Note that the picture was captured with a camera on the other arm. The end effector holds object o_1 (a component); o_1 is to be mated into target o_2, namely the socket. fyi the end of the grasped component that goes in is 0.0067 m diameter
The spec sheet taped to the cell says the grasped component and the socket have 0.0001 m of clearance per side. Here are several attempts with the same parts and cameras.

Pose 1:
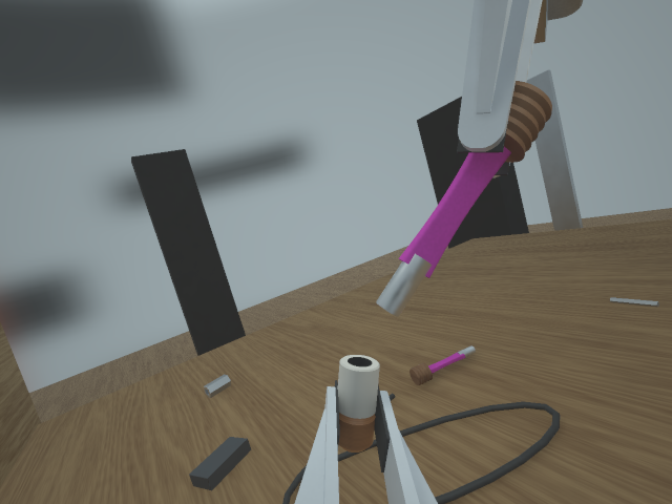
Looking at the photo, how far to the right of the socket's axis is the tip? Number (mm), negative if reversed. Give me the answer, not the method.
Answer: 5.9
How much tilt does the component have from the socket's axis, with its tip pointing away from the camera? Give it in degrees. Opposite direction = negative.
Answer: -7
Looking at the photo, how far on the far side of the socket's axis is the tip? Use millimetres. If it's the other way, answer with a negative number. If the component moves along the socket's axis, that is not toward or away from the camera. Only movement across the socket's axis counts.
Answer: -6.7
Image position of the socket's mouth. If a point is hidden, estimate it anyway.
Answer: [359, 361]

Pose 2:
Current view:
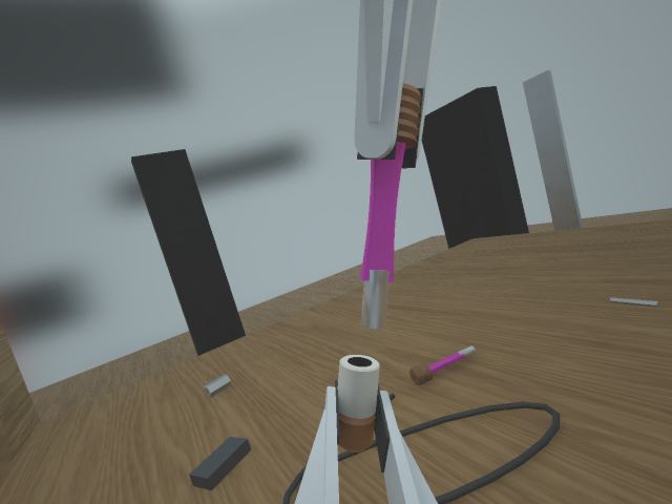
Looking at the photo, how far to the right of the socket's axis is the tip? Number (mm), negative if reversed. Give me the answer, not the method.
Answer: 2.7
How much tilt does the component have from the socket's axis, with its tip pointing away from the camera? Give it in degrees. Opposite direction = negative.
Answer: -2
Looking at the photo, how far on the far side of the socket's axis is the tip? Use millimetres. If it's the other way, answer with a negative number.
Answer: -1.0
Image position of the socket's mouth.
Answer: [359, 361]

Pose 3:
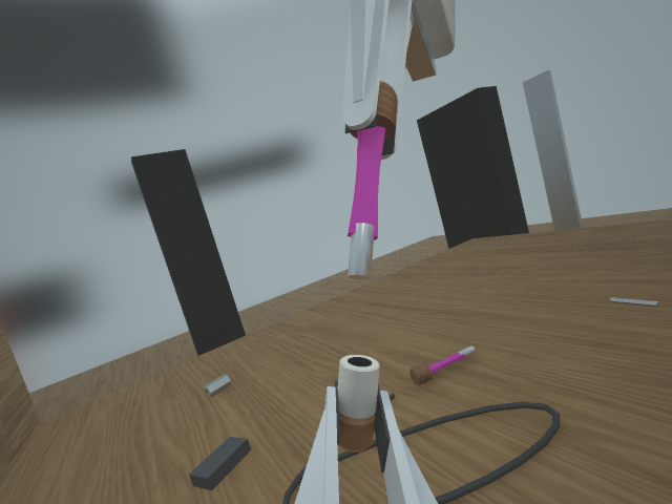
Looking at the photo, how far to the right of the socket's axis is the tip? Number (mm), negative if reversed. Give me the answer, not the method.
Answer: -2.1
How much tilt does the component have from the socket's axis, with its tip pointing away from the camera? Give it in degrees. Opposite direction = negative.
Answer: -21
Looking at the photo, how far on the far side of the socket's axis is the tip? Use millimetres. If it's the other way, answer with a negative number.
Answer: 5.0
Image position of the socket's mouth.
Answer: [359, 361]

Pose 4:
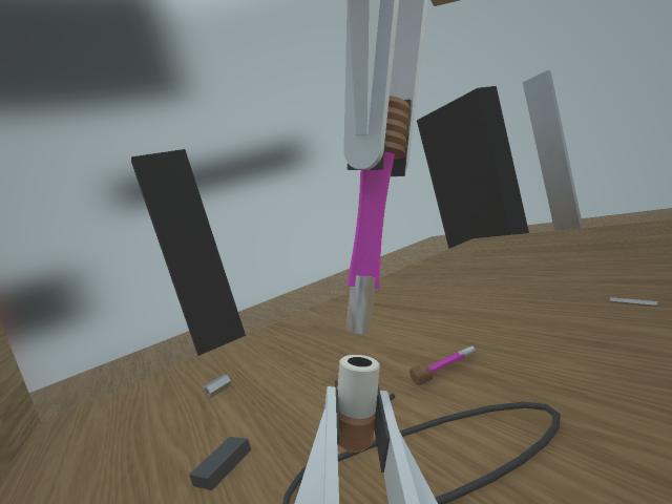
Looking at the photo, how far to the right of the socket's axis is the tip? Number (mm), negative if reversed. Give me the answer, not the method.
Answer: -1.2
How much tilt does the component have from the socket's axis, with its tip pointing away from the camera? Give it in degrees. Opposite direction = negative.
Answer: -3
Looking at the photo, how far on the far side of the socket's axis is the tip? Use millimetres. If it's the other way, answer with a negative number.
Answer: 0.4
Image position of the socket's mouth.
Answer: [359, 361]
